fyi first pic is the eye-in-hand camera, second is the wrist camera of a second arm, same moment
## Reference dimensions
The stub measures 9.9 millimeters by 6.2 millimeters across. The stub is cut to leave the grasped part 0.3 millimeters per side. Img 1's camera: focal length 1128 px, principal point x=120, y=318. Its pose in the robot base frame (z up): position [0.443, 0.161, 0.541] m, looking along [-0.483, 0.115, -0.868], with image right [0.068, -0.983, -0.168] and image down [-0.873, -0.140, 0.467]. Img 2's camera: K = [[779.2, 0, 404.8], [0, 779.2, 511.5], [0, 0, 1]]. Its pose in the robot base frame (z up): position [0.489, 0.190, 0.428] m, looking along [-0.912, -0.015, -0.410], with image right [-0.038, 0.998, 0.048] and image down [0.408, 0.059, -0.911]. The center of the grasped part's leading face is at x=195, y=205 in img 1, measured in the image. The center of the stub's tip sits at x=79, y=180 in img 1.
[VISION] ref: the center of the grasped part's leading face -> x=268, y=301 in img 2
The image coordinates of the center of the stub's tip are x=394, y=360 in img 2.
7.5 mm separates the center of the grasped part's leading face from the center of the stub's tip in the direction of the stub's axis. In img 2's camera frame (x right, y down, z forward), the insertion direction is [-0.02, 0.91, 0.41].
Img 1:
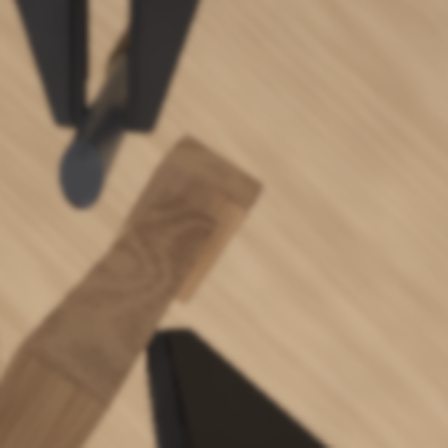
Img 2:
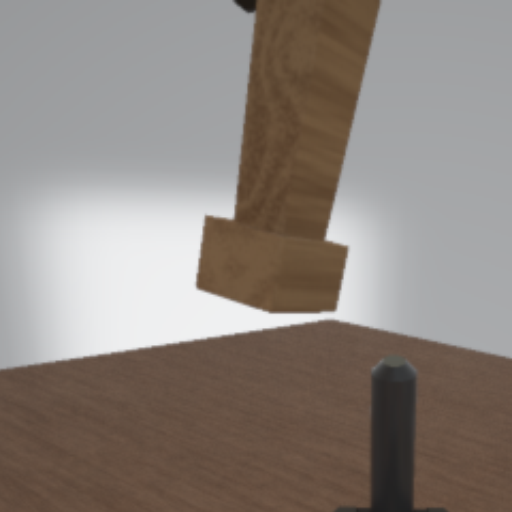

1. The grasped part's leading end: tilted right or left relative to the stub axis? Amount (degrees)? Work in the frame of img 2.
left, 12.5 degrees

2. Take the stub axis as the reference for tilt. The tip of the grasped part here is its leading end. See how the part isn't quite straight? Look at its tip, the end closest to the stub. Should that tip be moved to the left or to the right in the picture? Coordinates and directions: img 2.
Right

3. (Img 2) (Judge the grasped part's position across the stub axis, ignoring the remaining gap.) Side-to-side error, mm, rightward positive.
-16 mm

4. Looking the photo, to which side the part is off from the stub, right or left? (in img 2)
Left

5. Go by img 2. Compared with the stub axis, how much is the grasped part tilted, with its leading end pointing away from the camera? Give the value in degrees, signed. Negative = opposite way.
-2.0

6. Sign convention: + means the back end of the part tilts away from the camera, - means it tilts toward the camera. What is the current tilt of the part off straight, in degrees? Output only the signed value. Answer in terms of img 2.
+2.0

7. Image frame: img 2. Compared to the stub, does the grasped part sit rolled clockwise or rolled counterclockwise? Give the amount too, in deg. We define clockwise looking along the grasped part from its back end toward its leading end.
clockwise, 27.3 degrees

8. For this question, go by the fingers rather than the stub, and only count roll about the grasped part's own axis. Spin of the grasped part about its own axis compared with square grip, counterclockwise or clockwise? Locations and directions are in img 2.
clockwise
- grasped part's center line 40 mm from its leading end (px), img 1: x=72, y=372
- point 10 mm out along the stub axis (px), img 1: x=65, y=209
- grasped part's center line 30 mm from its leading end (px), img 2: x=313, y=35
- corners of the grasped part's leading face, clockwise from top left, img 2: x=191, y=288, x=266, y=290, x=338, y=313, x=271, y=314
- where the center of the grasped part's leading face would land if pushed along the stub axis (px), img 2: x=271, y=359
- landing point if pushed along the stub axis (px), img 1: x=200, y=183

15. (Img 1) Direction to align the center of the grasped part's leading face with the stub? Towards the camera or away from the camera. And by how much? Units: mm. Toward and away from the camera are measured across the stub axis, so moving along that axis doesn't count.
away, 5 mm
